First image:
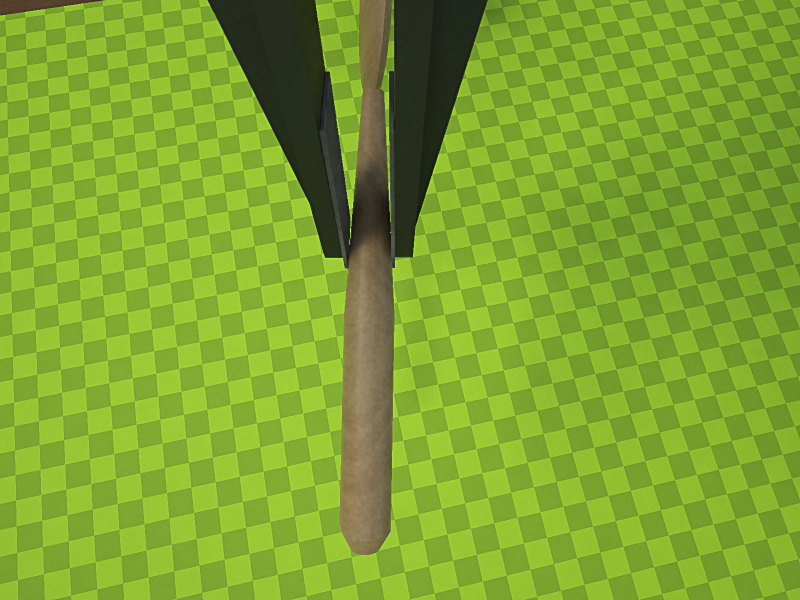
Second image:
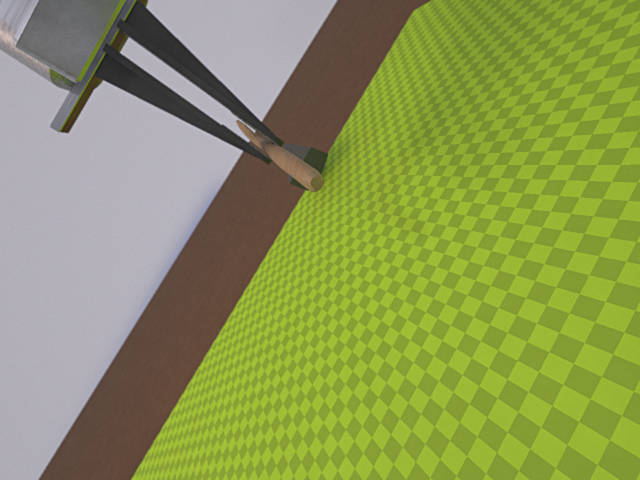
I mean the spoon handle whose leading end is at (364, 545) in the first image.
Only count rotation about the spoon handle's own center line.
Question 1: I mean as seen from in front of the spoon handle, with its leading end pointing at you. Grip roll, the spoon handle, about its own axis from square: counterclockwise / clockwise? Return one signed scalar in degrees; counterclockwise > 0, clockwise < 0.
-12
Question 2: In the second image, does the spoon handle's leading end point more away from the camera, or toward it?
Toward
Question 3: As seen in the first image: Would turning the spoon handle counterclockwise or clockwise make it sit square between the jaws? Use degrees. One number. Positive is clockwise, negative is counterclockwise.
12
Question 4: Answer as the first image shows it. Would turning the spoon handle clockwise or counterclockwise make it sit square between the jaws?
Clockwise
